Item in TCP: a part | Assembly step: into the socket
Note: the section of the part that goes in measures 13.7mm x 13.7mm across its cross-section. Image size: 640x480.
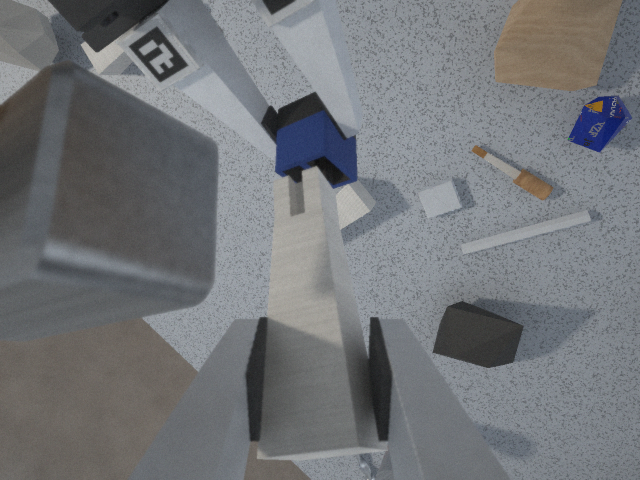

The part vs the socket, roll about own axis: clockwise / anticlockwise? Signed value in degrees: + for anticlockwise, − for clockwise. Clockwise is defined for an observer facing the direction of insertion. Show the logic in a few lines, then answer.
Across its tip, its midline runs from [285, 191] to [325, 178]
Matched to the socket, that would run from [287, 193] to [323, 176]
So it's rolled about 11° clockwise
Answer: -11

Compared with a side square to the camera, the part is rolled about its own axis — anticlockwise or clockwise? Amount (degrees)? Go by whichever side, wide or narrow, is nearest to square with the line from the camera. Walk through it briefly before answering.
Across its tip, its midline runs from [285, 191] to [325, 178]
Square to the camera, that would run from [282, 186] to [327, 183]
So it's rolled about 22° anticlockwise
Answer: 22 degrees anticlockwise

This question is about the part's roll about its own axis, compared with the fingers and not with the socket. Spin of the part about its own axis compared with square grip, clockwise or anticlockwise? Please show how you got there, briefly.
Across its tip, its midline runs from [285, 191] to [325, 178]
Square in the fingers, that would run from [282, 186] to [327, 183]
So it's rolled about 23° anticlockwise
Answer: Anticlockwise

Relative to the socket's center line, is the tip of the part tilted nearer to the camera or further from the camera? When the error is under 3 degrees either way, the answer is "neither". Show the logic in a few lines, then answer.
If it were straight, the part would be seen about 59° from end-on
It's seen about 54° from end-on
Its back end leans 59 - 54 = 5° nearer to the camera, so its tip points further from the camera
Answer: Further

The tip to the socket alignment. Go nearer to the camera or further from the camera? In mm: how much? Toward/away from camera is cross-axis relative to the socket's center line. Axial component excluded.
7.1 mm further

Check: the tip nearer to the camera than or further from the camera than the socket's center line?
Nearer
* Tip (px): [305, 185]
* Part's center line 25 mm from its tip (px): [311, 261]
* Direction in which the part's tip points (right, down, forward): [-0.08, -0.87, 0.49]
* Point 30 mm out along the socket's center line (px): [316, 265]
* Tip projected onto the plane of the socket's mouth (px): [305, 162]
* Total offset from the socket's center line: 8.0 mm
